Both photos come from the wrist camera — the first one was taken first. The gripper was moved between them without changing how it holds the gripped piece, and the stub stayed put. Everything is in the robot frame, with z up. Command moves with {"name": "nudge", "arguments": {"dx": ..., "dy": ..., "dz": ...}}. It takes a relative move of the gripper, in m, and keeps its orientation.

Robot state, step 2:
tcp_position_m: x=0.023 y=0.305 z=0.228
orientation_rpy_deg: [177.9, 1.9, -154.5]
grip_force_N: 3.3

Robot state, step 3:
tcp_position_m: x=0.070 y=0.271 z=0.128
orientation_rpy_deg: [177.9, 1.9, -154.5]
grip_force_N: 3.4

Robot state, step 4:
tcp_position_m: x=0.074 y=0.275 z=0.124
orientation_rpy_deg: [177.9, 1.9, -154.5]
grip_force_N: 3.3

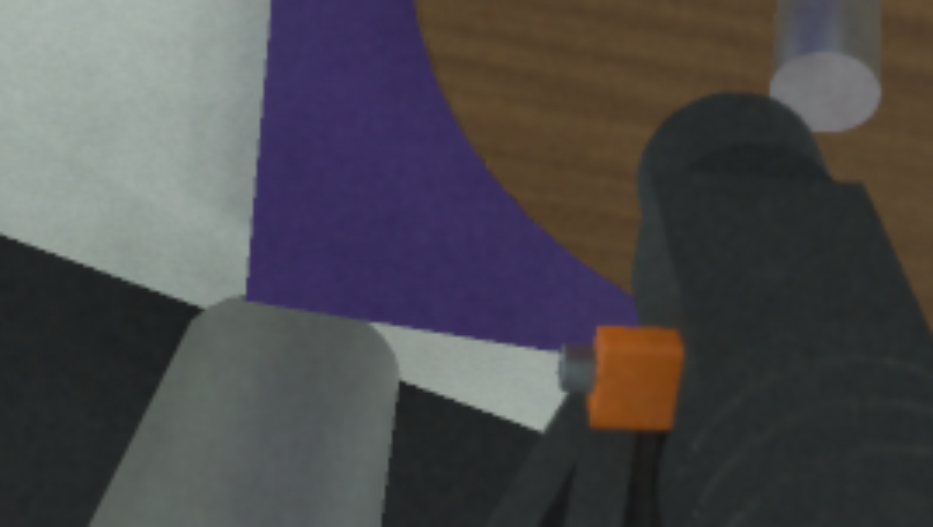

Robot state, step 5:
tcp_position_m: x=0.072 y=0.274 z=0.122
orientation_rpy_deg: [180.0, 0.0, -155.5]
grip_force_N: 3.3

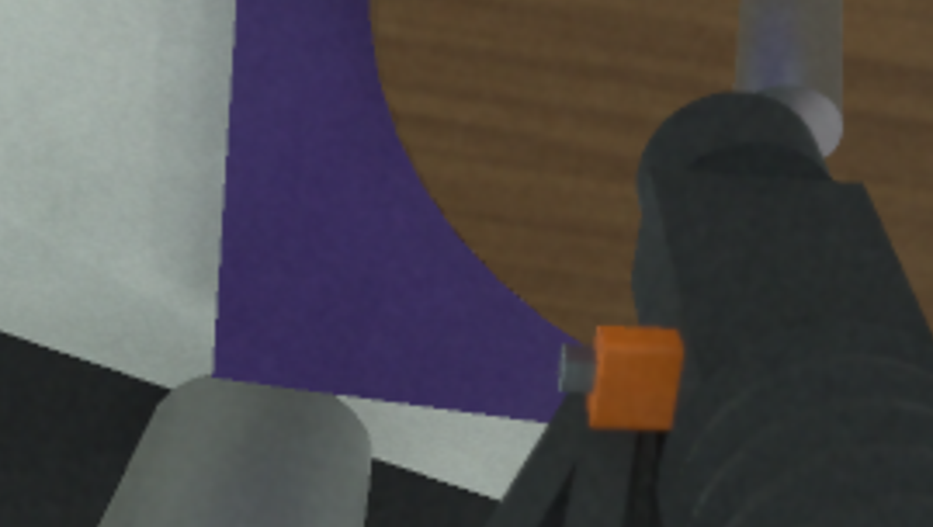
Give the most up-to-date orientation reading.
[180.0, 0.0, -155.5]
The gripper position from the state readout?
x=0.072 y=0.274 z=0.122
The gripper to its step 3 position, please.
{"name": "nudge", "arguments": {"dx": -0.002, "dy": -0.003, "dz": 0.006}}
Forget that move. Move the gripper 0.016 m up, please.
{"name": "nudge", "arguments": {"dx": 0.000, "dy": 0.000, "dz": 0.016}}
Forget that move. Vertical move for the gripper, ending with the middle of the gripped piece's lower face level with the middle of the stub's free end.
{"name": "nudge", "arguments": {"dx": 0.000, "dy": 0.000, "dz": -0.006}}
